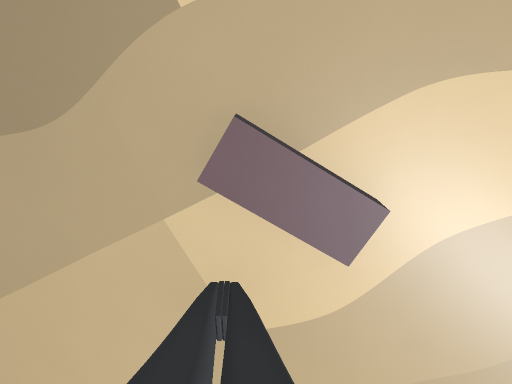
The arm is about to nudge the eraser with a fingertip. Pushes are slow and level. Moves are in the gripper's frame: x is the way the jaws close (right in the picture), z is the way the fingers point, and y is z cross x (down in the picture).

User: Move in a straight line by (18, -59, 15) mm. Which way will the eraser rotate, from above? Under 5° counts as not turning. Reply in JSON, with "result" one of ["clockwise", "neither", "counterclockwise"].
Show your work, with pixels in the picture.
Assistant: The push goes from (225, 292) to (280, 121).
In the picture, it goes mostly up.
The center of mass is at (292, 190).
The push's line passes left of the center of mass.
Pushing up, left of the center of mass, turns it clockwise.
Answer: {"result": "clockwise"}
